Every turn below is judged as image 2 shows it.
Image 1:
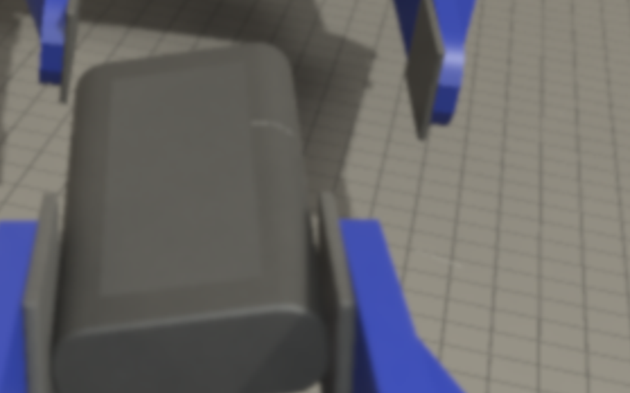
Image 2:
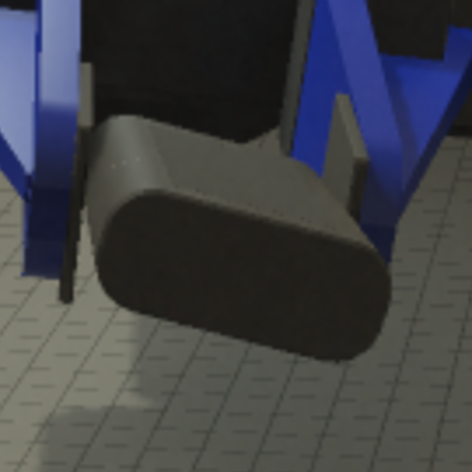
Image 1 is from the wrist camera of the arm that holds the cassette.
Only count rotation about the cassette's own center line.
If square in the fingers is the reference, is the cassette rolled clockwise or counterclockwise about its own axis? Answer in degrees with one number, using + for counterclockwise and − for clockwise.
-8.1
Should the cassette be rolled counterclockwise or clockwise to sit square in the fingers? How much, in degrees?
8.1° counterclockwise
